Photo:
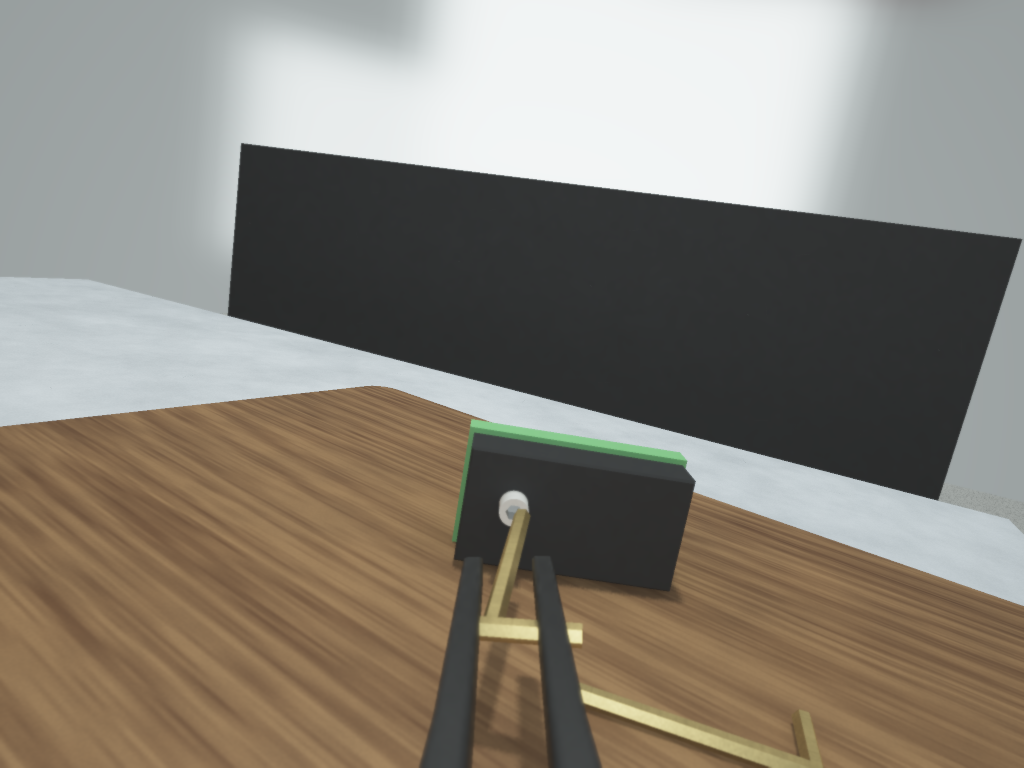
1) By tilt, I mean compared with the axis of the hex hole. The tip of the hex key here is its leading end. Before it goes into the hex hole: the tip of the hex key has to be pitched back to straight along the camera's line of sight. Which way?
Away from the lens

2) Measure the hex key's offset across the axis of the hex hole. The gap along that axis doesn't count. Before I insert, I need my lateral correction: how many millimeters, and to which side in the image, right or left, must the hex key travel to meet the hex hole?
2.7 mm, left

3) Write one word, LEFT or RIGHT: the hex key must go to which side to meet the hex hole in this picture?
LEFT

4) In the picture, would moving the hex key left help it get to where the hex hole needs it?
Yes

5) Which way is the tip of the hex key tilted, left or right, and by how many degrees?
Right, 8.6 degrees

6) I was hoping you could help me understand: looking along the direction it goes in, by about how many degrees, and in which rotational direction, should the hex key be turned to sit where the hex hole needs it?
10.1° clockwise

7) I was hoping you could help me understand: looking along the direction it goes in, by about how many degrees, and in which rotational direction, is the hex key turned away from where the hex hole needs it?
10.1° counterclockwise

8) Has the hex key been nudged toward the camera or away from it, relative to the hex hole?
Toward it

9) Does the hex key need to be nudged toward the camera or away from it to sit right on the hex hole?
Away from it

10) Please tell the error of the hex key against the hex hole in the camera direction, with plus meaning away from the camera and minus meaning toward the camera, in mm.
-2.9 mm
